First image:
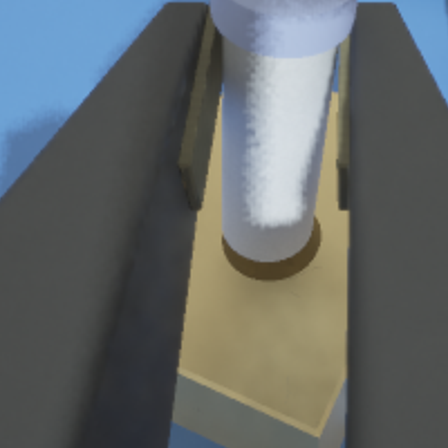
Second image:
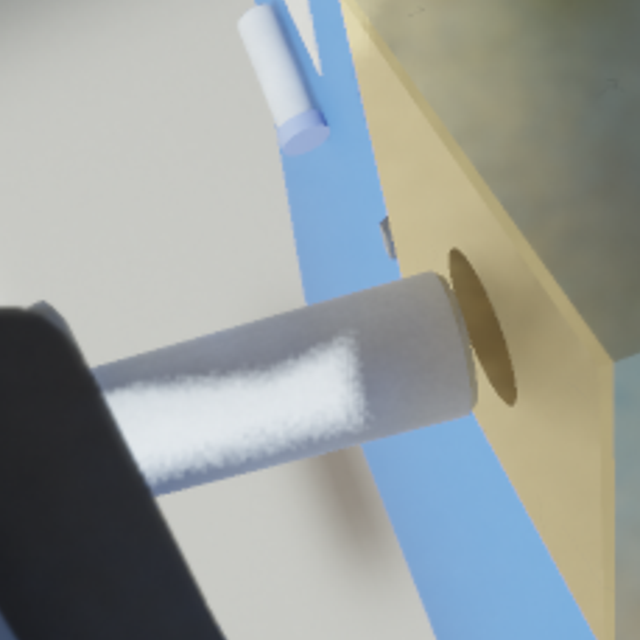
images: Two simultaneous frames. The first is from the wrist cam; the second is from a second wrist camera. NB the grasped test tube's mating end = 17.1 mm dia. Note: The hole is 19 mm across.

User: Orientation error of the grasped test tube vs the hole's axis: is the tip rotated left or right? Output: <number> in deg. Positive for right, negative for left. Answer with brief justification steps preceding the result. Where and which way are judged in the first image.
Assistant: Tip at [267, 225]
50 mm back along its center line: [282, 27]
If it were straight, that would be at [247, 33]
The difference has a component of 35.8 px right
At about 6.95 px/mm, that's 35.8 / 6.95 = 5.2 mm
Its tail end leans asin(5.2 / 50) = 6° that way, so its tip points left
Answer: -6
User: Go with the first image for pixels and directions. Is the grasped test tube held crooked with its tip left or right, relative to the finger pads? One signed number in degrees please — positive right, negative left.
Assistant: -7
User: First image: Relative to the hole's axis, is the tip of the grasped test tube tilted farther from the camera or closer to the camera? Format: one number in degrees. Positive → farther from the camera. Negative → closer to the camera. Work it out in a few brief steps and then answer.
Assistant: If it were straight, the grasped test tube would be seen about 33° from end-on
It's seen about 35° from end-on
Its tail end leans 35 - 33 = 2° farther from the camera, so its tip points closer to the camera
Answer: -2
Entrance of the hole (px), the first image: [271, 236]
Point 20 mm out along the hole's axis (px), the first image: [265, 173]
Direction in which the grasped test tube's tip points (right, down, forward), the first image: [-0.12, 0.72, 0.69]
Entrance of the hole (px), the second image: [481, 327]
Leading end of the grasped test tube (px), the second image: [456, 341]
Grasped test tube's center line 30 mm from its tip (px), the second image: [202, 410]
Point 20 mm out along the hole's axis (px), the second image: [311, 392]
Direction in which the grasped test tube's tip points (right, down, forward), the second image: [0.95, -0.25, -0.18]
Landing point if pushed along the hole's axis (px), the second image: [481, 331]
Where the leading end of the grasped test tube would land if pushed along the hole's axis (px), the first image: [268, 233]
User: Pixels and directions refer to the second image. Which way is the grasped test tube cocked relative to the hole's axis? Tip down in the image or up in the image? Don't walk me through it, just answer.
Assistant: Down
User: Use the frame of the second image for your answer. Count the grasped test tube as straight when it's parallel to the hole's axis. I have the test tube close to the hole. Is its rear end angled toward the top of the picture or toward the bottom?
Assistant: Top
